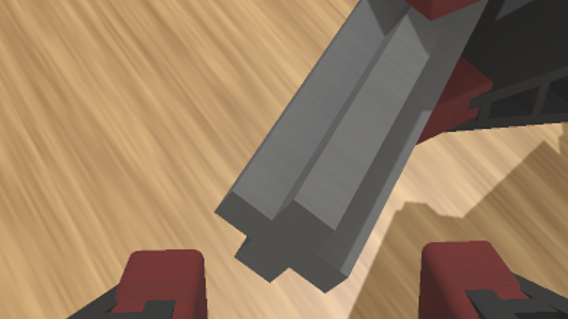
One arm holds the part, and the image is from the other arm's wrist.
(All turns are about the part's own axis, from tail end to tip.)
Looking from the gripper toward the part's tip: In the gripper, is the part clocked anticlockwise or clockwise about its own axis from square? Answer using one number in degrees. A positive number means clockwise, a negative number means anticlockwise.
-31
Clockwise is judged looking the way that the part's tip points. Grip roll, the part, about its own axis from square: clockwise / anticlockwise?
anticlockwise
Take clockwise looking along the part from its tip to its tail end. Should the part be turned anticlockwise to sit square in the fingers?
yes
